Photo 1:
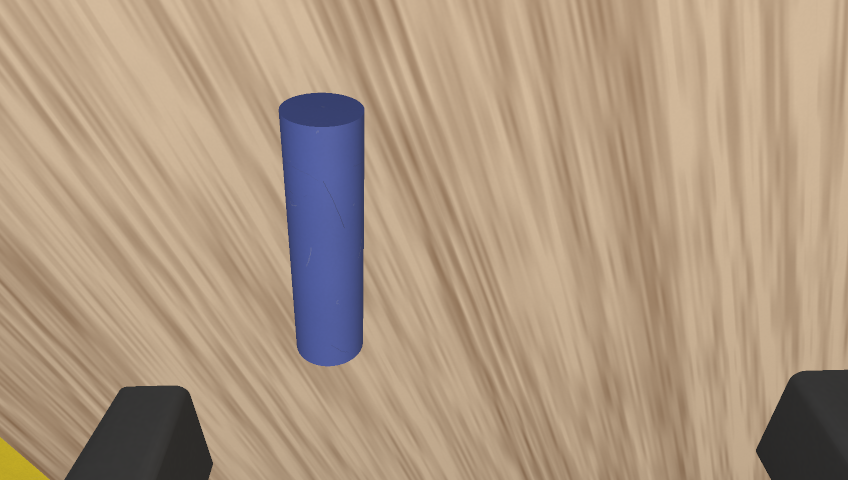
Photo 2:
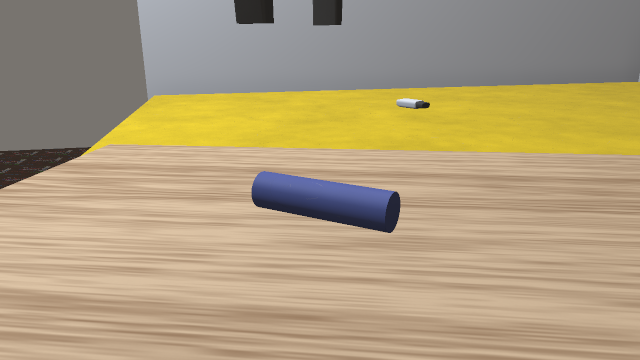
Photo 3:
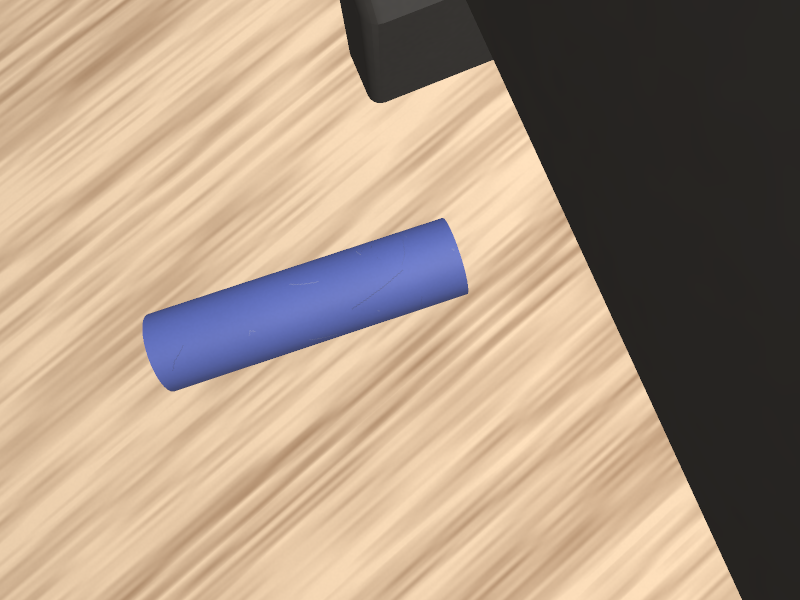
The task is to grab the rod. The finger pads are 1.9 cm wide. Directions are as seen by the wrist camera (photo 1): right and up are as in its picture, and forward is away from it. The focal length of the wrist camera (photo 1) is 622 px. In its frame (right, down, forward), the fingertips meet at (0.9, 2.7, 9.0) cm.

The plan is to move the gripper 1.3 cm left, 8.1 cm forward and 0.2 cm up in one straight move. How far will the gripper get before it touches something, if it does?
All the way

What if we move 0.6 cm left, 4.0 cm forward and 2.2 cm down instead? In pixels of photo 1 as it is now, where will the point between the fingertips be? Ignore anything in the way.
(440, 471)

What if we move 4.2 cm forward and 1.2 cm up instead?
(467, 308)

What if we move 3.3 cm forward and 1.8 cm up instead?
(471, 281)

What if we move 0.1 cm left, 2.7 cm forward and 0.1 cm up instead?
(466, 374)
